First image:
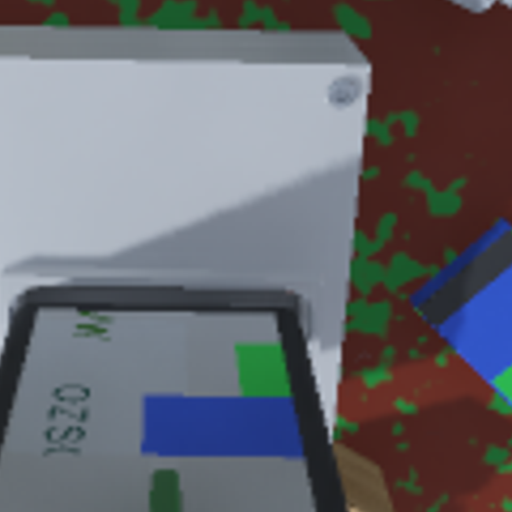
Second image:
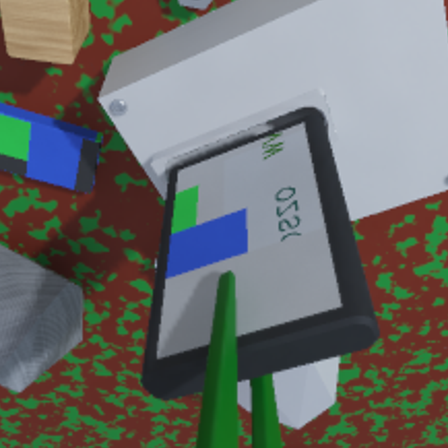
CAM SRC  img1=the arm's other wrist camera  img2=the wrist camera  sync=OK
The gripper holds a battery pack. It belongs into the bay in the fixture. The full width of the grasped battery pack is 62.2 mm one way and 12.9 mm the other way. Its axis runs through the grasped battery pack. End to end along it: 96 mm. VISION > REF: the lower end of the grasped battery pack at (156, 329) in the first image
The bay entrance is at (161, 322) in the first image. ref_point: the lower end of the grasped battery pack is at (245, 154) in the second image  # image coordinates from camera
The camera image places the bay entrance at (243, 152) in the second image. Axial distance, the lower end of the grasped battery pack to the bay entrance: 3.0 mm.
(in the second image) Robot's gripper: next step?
Shift the battery pack 1 mm left. Then slide it straight in.
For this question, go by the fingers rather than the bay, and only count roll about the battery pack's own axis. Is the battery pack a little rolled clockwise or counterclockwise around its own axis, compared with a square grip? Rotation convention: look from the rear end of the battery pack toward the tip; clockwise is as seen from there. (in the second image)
Clockwise
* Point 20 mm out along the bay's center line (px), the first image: (160, 363)
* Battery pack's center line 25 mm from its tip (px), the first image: (155, 384)
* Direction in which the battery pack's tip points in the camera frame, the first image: [0.00, -0.47, 0.88]
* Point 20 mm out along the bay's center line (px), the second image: (244, 182)
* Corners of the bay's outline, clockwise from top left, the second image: (159, 165), (318, 102), (330, 138), (177, 195)
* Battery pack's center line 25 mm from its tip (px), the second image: (247, 193)
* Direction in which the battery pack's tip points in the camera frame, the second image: [-0.02, -0.71, 0.71]
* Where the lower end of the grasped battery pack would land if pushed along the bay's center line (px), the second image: (245, 150)
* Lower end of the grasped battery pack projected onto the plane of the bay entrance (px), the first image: (156, 324)
